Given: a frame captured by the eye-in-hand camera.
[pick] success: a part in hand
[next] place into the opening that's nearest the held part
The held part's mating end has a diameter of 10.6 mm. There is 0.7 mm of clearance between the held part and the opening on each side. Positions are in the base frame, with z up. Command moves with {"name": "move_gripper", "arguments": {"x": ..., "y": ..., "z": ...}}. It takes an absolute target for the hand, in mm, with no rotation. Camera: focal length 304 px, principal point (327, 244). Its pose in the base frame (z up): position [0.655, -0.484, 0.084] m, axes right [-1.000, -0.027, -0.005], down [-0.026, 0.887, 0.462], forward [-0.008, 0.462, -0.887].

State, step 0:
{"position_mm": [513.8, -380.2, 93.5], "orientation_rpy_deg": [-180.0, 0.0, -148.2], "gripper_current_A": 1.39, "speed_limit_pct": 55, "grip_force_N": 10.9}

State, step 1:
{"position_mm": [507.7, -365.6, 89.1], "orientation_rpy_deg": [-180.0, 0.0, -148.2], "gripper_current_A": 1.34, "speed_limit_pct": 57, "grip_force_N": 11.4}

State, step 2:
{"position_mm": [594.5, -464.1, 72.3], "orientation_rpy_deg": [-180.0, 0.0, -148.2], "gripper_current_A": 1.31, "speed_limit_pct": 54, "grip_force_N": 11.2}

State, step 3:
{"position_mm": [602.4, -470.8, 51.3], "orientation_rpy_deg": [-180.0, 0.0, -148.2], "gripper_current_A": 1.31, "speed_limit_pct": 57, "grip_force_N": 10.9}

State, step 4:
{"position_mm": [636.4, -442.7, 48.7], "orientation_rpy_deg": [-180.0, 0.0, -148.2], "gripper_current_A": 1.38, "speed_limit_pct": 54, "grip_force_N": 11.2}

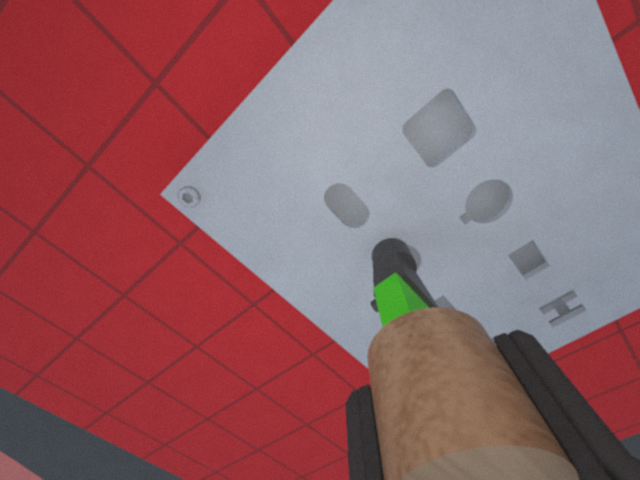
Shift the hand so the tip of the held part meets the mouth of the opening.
{"name": "move_gripper", "arguments": {"x": 632.5, "y": -438.1, "z": 46.4}}
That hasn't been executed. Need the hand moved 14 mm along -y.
{"name": "move_gripper", "arguments": {"x": 636.4, "y": -456.7, "z": 48.7}}
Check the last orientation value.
[-180.0, 0.0, -148.2]
